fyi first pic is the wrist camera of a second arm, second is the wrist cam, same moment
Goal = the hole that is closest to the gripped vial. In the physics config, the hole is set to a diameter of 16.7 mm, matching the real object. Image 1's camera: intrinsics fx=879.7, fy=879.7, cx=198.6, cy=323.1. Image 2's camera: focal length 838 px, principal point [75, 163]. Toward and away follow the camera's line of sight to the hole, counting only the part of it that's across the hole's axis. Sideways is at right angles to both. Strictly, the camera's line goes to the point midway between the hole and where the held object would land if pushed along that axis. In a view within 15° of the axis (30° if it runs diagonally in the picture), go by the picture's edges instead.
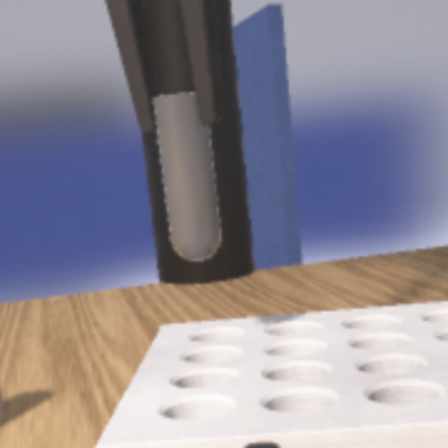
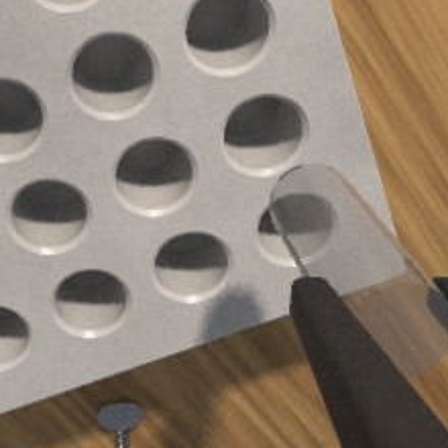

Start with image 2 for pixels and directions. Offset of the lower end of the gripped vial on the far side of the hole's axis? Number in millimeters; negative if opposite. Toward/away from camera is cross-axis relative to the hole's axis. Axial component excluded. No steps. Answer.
-1.6

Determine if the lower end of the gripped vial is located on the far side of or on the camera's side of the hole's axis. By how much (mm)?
camera's side, 1.6 mm

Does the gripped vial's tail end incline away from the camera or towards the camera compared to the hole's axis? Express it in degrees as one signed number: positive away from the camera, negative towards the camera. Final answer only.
-3
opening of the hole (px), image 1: [211, 354]
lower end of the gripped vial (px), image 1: [199, 259]
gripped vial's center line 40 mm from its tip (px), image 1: [181, 116]
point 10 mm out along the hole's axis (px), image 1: [207, 320]
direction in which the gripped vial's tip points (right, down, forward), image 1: [0.12, 0.96, 0.27]
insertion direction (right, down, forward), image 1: [0.10, 0.97, 0.22]
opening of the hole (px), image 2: [264, 136]
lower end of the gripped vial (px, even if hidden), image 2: [301, 189]
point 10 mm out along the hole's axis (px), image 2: [276, 155]
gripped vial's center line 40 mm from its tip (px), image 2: [382, 308]
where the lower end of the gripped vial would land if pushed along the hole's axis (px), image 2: [264, 128]
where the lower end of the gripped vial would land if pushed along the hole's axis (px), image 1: [209, 355]

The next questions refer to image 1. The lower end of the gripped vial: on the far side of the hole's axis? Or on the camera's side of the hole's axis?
camera's side

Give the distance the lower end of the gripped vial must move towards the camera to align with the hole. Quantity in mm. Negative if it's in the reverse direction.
-1.7

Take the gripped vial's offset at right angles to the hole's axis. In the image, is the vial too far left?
Yes

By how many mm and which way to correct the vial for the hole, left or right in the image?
0.6 mm right
